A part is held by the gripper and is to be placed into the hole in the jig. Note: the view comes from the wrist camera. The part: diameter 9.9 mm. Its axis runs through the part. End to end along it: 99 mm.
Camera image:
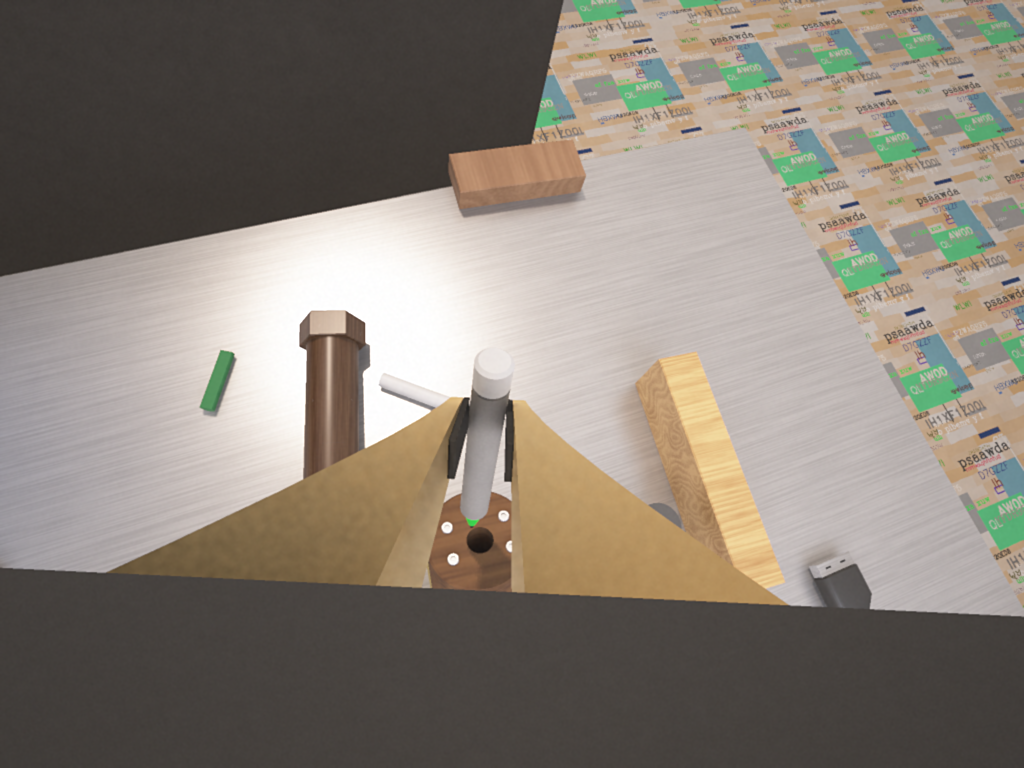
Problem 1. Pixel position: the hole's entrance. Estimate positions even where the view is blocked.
(480, 540)
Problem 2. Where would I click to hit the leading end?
(471, 527)
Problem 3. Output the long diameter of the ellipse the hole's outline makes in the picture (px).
28
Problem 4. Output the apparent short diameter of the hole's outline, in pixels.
26
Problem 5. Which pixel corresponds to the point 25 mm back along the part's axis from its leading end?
(475, 497)
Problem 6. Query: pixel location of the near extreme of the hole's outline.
(479, 553)
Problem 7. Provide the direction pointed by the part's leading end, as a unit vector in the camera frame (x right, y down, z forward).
[-0.11, 0.59, 0.80]
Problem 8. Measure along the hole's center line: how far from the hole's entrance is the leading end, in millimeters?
7.0 mm
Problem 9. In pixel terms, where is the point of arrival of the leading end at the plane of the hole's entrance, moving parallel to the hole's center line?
(471, 534)
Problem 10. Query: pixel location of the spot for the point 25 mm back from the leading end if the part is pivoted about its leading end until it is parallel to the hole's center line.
(472, 498)
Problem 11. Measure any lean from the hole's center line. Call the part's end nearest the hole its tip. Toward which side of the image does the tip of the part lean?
Left
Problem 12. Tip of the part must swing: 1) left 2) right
2
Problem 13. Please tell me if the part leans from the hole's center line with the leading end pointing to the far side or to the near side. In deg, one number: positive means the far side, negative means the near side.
-1
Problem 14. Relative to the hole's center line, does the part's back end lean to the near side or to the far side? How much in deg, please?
1° to the far side
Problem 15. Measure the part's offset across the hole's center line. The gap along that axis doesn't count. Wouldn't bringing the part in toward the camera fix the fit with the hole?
Yes
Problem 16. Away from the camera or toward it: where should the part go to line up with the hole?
Toward it
